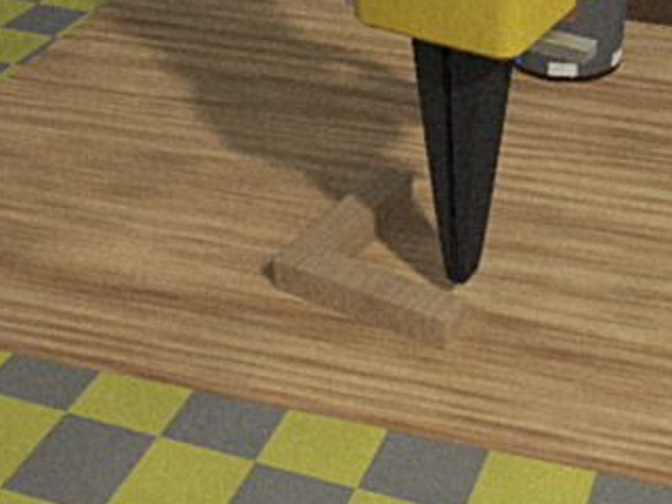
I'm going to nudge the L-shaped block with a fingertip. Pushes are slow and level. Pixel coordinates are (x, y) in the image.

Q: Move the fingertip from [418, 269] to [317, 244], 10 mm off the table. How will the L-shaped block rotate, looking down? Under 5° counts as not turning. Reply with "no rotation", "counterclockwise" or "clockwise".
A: no rotation
